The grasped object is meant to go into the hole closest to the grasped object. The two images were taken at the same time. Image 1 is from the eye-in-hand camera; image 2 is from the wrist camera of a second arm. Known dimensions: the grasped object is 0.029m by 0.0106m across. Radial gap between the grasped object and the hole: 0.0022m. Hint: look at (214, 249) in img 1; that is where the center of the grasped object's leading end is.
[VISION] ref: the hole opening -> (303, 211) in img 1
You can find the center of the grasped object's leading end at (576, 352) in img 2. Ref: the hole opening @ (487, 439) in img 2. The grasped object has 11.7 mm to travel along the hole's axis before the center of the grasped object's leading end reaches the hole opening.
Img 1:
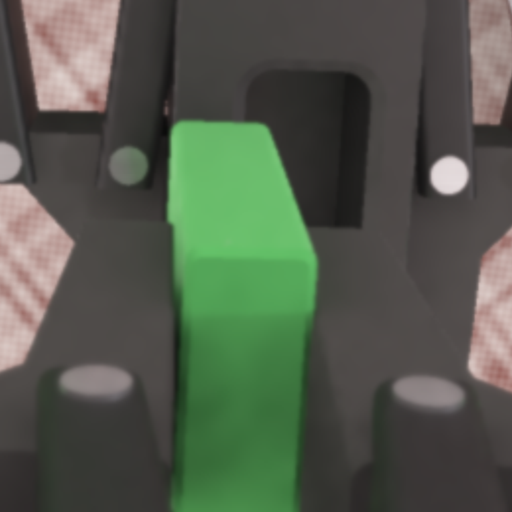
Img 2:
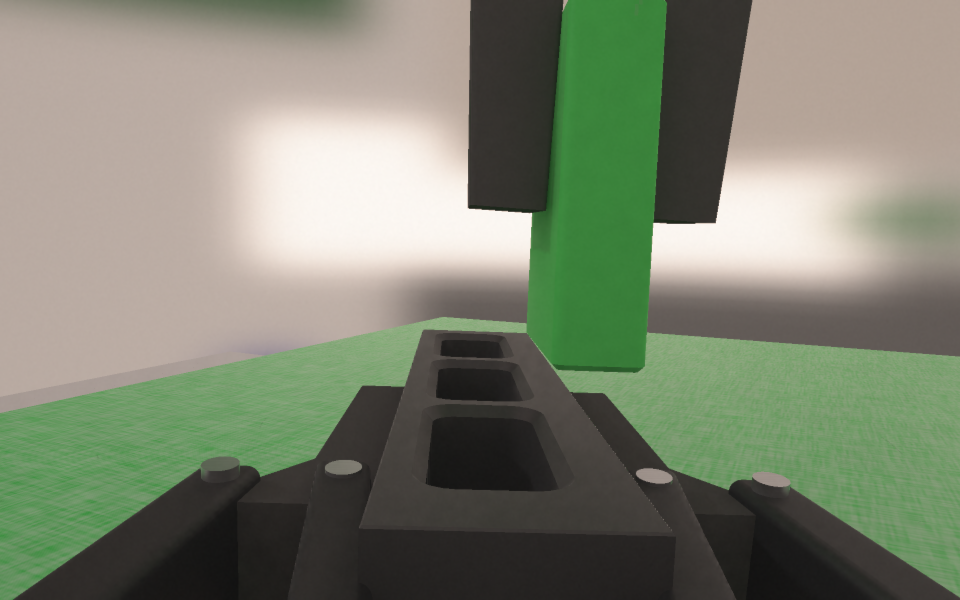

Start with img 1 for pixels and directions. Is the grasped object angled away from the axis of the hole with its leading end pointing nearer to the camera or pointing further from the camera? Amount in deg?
Nearer, 1 degree
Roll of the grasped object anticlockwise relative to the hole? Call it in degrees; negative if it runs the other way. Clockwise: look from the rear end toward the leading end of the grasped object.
0
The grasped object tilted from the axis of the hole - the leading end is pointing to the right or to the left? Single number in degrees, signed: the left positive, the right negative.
0
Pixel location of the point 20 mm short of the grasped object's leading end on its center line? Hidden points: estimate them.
(226, 320)
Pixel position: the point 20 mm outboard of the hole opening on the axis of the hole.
(326, 269)
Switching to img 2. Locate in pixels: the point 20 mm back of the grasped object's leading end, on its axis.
(584, 197)
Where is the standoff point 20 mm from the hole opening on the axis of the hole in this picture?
(494, 285)
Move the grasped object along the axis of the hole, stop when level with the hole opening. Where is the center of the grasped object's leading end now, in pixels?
(571, 439)
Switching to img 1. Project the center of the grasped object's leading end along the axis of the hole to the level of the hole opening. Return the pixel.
(209, 216)
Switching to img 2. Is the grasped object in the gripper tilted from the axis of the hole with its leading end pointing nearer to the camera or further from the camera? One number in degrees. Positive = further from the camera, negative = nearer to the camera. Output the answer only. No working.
-1
